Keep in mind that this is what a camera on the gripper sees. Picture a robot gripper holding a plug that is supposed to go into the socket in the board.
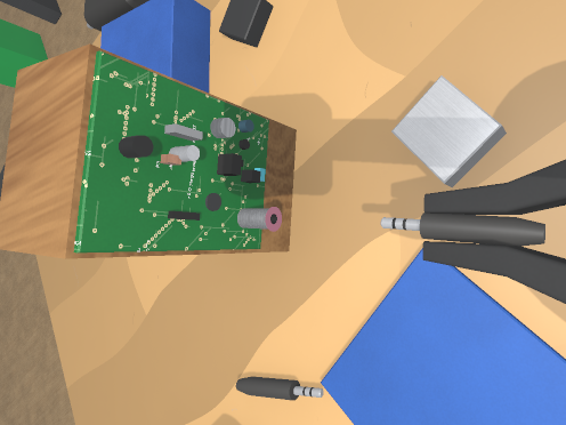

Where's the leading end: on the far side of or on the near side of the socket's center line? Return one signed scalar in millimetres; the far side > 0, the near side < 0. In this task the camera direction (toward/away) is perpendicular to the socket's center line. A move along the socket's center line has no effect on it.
-0.2

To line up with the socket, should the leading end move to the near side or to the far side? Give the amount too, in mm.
0.2 mm to the far side

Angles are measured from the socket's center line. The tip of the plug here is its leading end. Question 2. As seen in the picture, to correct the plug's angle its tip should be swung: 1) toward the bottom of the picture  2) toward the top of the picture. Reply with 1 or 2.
1

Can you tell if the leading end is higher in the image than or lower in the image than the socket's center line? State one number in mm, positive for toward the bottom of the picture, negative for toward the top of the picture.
0.1

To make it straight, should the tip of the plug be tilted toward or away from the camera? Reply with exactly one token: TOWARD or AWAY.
TOWARD
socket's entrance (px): (273, 219)
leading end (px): (382, 222)
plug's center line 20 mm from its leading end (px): (443, 226)
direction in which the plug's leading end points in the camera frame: [-0.86, -0.03, 0.51]
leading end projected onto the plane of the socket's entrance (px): (273, 219)
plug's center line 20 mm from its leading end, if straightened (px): (444, 224)
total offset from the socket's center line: 0.2 mm
